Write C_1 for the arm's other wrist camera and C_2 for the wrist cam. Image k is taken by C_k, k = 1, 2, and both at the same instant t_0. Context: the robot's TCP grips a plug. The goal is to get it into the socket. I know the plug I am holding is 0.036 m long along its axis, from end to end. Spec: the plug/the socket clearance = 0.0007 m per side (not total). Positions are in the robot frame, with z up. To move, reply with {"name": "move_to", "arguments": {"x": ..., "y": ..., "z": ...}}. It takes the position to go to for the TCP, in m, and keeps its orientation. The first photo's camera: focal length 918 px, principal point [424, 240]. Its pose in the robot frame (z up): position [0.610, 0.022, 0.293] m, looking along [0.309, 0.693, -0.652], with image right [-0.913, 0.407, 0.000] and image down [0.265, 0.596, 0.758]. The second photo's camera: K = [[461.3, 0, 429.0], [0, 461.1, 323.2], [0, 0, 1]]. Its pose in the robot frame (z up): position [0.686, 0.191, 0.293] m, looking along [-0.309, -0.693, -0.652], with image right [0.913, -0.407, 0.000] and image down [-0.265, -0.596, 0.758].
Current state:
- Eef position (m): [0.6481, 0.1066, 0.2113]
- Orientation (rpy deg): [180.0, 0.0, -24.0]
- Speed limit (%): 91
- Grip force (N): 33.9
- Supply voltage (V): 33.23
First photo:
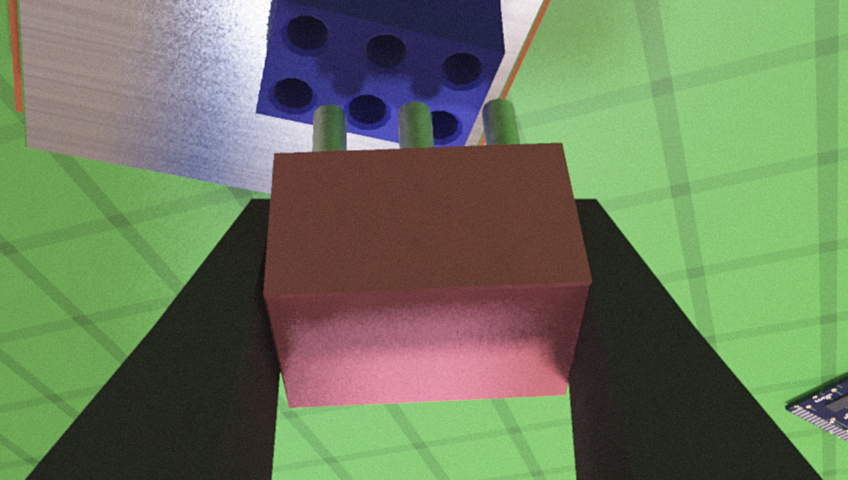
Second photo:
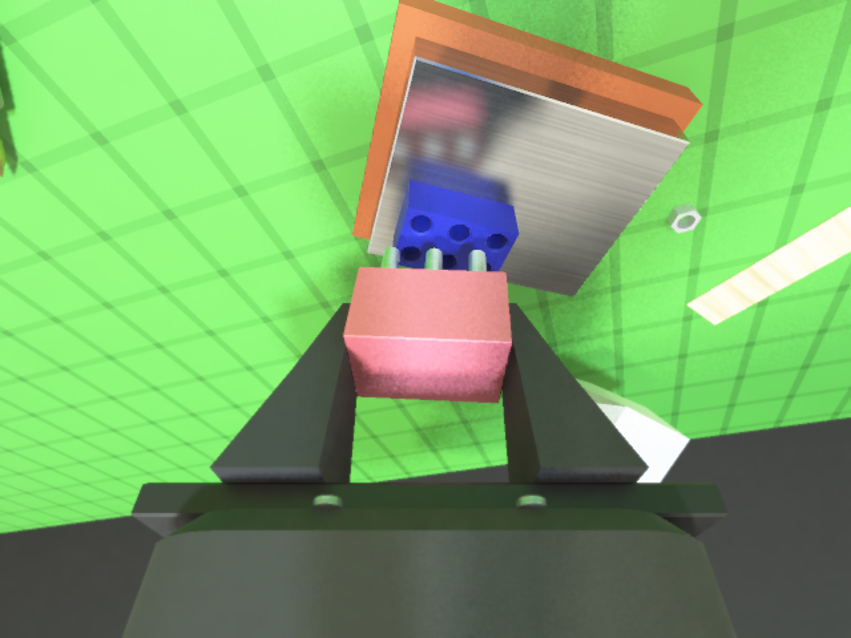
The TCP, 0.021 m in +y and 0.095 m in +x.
{"name": "move_to", "arguments": {"x": 0.7431, "y": 0.1276, "z": 0.2113}}
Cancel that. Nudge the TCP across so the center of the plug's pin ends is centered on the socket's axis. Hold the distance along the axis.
{"name": "move_to", "arguments": {"x": 0.6529, "y": 0.1026, "z": 0.2113}}
